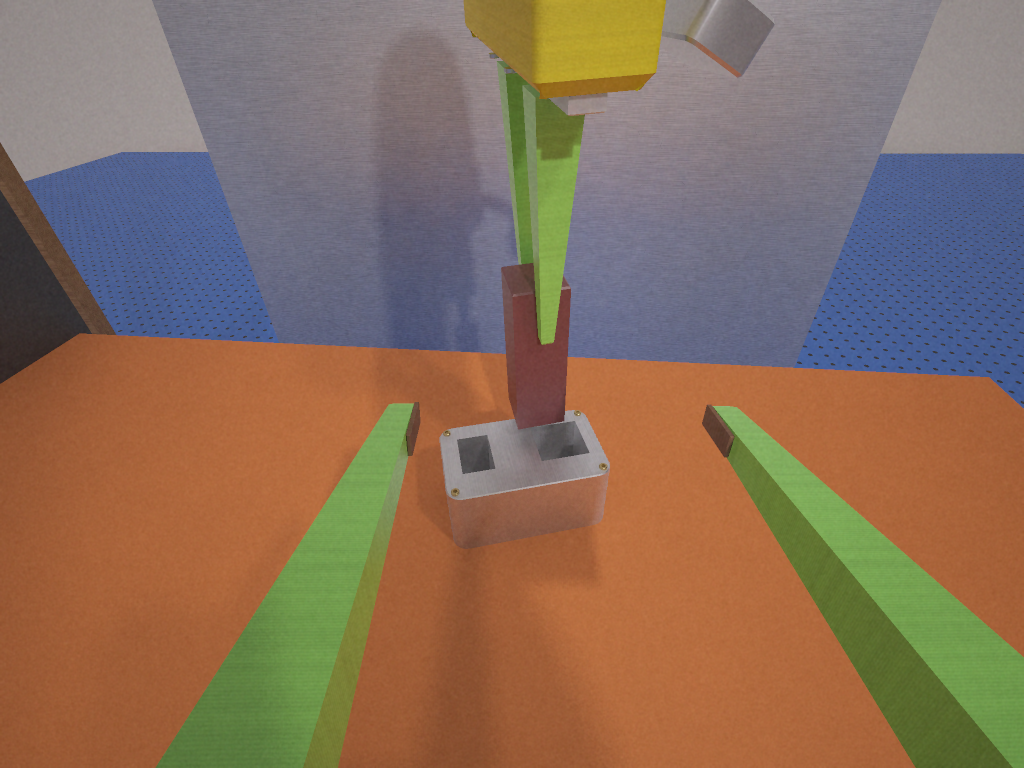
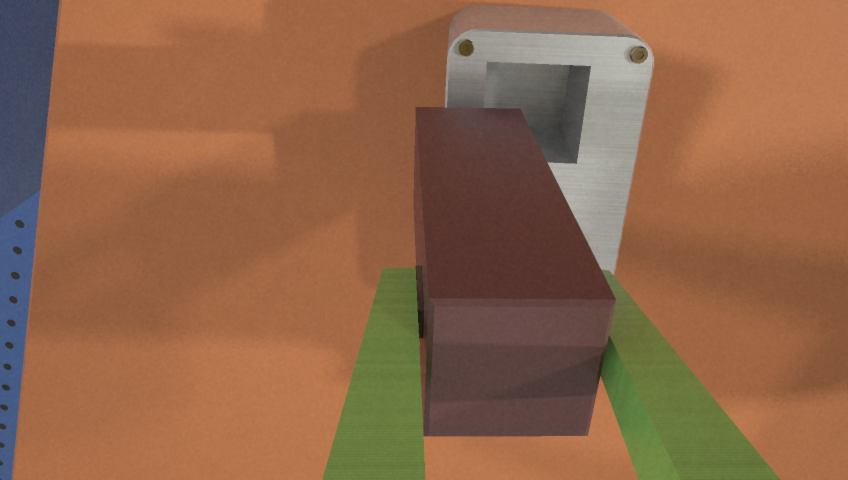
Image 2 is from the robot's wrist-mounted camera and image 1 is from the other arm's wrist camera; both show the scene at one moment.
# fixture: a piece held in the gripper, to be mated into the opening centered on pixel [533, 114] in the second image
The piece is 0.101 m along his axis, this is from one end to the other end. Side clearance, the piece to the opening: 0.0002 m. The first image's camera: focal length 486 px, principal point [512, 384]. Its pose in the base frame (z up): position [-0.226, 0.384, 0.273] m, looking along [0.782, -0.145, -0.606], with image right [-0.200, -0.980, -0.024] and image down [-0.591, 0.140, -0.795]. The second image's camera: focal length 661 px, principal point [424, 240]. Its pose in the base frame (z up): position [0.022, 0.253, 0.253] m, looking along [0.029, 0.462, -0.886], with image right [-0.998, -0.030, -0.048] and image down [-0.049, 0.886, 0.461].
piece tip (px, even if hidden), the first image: [535, 409]
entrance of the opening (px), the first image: [559, 440]
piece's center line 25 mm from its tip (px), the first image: [535, 382]
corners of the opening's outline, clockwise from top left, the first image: [530, 427], [574, 420], [589, 453], [541, 461]
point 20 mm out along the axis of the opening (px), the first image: [560, 417]
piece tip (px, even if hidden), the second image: [464, 155]
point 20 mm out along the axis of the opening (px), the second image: [540, 134]
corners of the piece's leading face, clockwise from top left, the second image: [418, 108], [516, 110], [507, 198], [416, 197]
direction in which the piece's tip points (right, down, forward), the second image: [-0.03, -0.49, 0.87]
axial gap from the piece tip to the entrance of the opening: 11 mm
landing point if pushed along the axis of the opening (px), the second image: [464, 144]
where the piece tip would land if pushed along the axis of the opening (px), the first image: [535, 421]
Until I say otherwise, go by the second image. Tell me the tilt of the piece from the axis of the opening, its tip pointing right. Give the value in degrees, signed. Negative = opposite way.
-4
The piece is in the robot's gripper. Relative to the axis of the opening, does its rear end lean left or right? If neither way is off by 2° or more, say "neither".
right
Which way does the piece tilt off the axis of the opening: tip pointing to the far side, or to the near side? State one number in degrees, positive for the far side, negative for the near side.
-3
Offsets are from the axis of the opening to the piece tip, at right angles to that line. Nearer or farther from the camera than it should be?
farther
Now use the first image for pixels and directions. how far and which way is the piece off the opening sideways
16 mm left
